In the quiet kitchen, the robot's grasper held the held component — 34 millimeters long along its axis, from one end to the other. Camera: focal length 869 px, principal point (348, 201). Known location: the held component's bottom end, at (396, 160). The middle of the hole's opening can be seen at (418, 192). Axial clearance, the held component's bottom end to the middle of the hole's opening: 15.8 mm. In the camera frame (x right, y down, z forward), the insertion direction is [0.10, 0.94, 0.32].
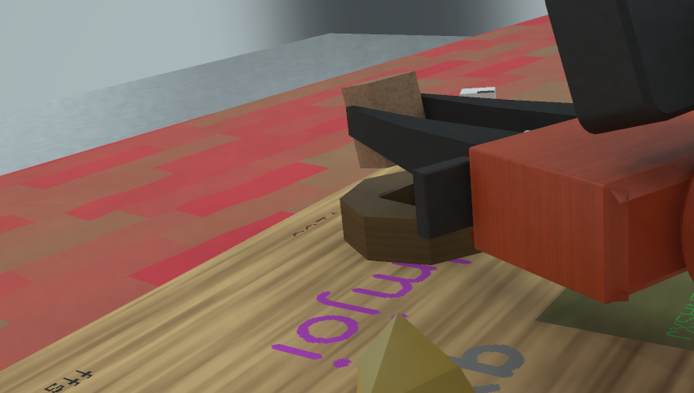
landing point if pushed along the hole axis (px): (399, 196)
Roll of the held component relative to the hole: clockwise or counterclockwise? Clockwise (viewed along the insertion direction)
clockwise
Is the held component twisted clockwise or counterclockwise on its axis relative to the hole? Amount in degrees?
clockwise, 12.7 deg
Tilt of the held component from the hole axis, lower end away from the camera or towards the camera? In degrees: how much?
towards, 8.5 deg
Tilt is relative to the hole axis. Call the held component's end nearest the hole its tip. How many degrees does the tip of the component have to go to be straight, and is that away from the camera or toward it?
8.5°, away from the camera
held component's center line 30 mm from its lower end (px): (380, 89)
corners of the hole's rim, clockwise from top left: (376, 196), (416, 180), (459, 188), (420, 206)
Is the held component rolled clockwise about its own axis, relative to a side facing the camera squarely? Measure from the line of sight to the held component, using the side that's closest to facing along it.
no
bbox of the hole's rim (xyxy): [376, 180, 459, 206]
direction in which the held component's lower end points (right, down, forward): [0.23, 0.96, 0.16]
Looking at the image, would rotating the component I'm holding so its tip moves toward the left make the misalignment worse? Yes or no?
No
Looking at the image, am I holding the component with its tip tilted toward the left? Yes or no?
No
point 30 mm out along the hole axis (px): (412, 123)
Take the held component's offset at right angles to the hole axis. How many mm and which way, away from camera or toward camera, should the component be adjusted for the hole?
3 mm away from the camera.
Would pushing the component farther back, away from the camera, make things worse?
No
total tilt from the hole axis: 11.8 deg
